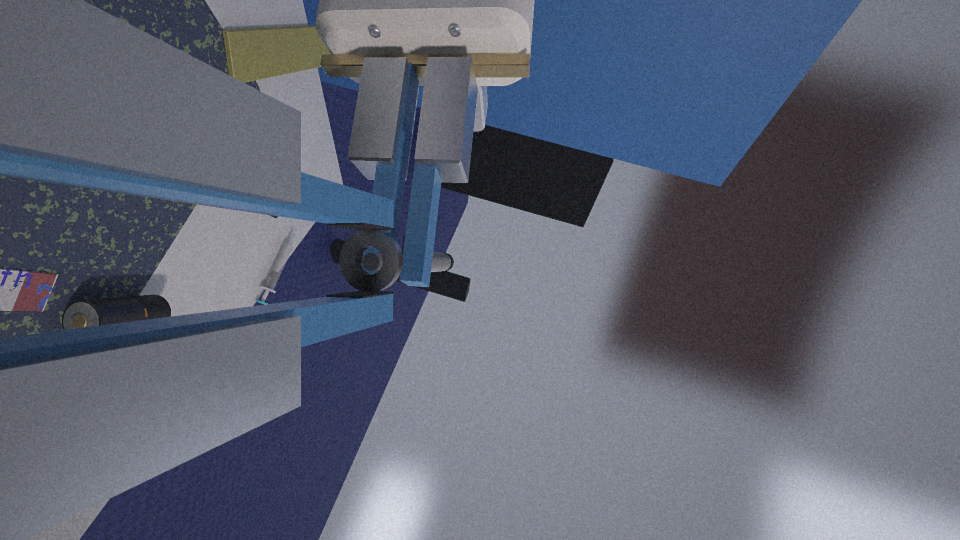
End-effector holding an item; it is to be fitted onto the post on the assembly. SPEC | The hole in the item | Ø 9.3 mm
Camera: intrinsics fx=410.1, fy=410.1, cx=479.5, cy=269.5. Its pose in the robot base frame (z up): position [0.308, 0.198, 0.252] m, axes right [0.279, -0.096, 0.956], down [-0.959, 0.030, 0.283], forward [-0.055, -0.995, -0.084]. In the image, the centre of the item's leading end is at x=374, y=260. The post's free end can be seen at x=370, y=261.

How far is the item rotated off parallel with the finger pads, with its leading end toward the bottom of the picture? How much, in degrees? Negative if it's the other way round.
0

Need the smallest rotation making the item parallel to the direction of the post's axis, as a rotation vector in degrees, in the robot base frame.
[2, 0, -1]

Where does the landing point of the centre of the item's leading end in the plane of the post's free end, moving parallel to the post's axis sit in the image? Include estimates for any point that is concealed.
x=377, y=260

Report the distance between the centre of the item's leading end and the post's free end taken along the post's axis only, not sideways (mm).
2.7 mm

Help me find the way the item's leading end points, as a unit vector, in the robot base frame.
[0.01, -1.00, 0.07]

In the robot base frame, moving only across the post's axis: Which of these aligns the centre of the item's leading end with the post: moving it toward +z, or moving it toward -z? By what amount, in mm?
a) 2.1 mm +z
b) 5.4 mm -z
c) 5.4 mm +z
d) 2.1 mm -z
d

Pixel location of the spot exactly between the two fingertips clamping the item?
x=376, y=260

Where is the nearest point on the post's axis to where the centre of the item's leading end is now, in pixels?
x=367, y=261

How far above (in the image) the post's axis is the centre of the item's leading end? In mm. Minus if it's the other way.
0.4

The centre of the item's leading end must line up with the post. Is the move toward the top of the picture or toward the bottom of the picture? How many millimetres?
Down, 0.4 mm

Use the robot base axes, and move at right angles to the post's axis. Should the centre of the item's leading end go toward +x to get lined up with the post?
No

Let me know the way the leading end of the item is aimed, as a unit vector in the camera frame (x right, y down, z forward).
[0.17, -0.02, 0.99]

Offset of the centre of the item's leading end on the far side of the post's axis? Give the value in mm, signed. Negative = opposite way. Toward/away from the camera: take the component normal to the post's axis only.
-2.4

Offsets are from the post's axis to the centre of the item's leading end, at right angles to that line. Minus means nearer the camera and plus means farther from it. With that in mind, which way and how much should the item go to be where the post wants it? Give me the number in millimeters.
+2.4 mm
